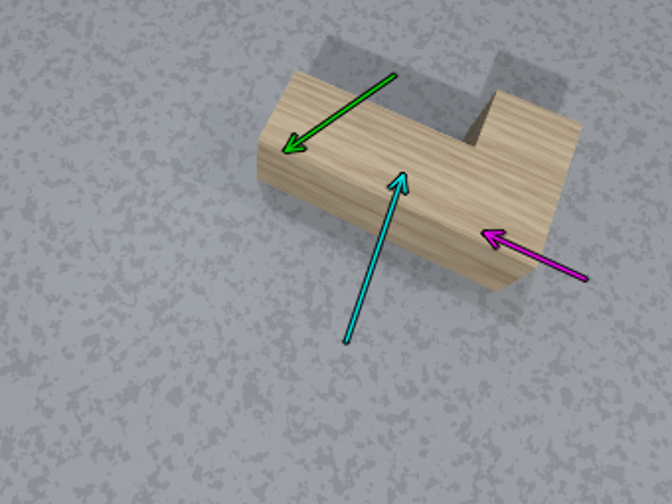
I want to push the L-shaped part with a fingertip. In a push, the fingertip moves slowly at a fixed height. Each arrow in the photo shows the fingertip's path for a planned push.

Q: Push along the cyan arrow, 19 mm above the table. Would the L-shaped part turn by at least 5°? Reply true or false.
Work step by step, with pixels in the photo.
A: The push goes from [346, 341] to [403, 175].
In the photo, it goes mostly up.
The center of mass is at [420, 176].
The push's line passes left of the center of mass.
Pushing up, left of the center of mass, turns it clockwise.
Answer: true
